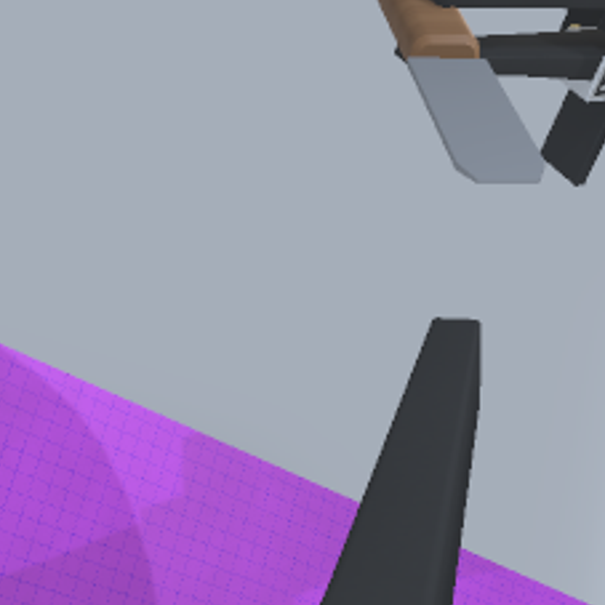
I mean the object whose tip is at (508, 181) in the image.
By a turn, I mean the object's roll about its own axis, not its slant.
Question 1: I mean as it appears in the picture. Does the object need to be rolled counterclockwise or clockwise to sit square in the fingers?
Clockwise
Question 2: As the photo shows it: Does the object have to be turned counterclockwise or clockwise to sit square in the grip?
Clockwise
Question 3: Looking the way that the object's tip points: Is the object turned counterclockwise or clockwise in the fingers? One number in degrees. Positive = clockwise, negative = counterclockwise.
+14
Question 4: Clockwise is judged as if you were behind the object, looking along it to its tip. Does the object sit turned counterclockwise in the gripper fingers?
No
